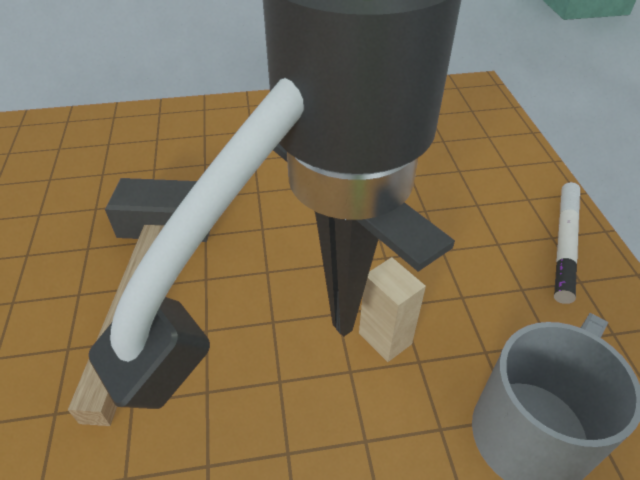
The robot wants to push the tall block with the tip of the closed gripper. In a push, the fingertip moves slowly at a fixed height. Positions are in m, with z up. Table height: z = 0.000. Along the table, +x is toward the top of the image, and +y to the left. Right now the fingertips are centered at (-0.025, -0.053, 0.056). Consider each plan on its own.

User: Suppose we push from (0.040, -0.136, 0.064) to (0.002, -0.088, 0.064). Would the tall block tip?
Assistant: Yes.

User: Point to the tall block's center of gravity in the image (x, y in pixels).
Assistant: (389, 311)

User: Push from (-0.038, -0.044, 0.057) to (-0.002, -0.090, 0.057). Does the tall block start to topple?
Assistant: Yes.

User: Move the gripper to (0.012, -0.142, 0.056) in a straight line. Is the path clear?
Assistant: No
